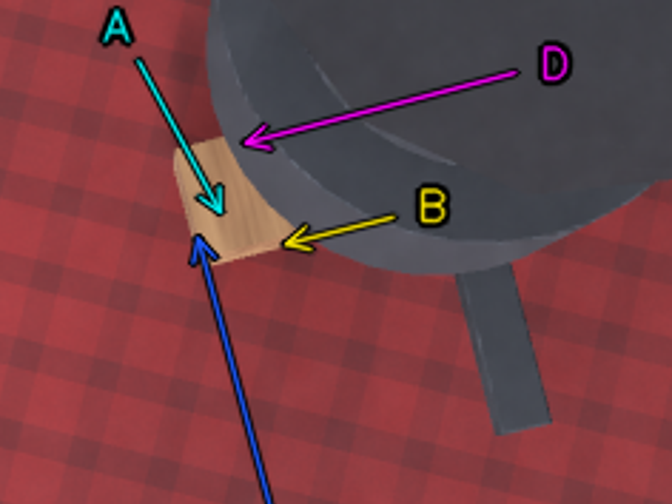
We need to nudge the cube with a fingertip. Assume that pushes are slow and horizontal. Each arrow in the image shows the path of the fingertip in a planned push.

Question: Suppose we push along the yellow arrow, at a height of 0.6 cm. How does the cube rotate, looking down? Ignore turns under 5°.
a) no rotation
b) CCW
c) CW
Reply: c

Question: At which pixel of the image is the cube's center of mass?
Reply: (240, 196)

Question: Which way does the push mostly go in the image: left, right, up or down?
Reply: left

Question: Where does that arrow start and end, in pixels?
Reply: From (393, 217) to (286, 243)
